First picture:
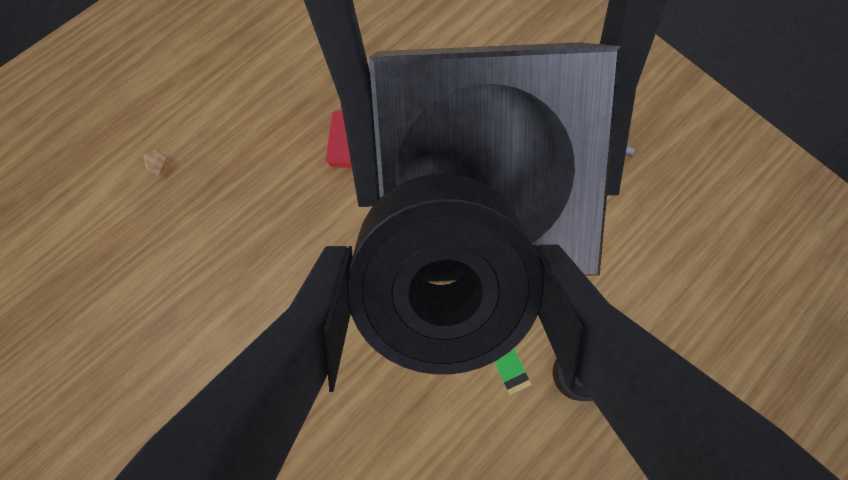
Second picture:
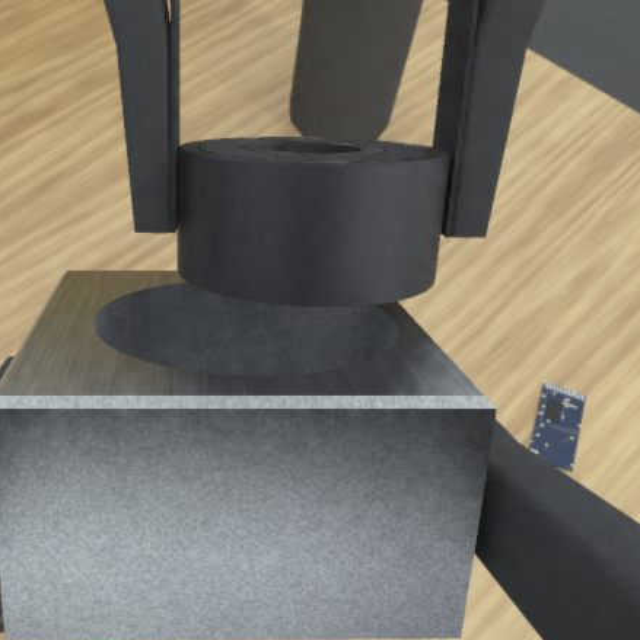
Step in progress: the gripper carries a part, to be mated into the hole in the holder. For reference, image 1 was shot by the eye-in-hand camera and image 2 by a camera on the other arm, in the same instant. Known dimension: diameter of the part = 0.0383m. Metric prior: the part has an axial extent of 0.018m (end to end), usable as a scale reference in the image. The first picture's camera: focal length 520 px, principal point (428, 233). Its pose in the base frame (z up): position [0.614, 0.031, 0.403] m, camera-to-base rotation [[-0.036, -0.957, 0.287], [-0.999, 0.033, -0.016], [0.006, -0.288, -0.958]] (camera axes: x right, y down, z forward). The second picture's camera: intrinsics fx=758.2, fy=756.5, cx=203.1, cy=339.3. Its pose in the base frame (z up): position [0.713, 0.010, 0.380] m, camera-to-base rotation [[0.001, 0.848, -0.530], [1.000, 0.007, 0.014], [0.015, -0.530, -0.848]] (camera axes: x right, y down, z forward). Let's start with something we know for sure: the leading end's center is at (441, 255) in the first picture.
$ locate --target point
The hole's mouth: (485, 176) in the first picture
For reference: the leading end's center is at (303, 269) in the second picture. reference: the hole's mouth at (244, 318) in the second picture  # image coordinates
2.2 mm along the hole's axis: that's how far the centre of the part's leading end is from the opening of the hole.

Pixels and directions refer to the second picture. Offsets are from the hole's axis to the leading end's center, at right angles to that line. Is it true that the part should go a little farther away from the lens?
No

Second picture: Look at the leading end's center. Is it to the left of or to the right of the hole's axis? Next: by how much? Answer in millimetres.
Right, 8 mm

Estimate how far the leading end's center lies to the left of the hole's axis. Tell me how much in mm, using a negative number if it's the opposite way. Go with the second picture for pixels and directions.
-8
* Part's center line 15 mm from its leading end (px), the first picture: (444, 286)
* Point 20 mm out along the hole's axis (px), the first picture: (499, 206)
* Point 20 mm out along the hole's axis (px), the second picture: (249, 162)
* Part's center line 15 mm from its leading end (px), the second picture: (309, 169)
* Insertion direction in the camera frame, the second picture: [-0.01, 0.94, 0.34]
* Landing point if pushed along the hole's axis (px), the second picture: (303, 283)
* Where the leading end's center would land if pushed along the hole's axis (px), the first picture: (440, 252)
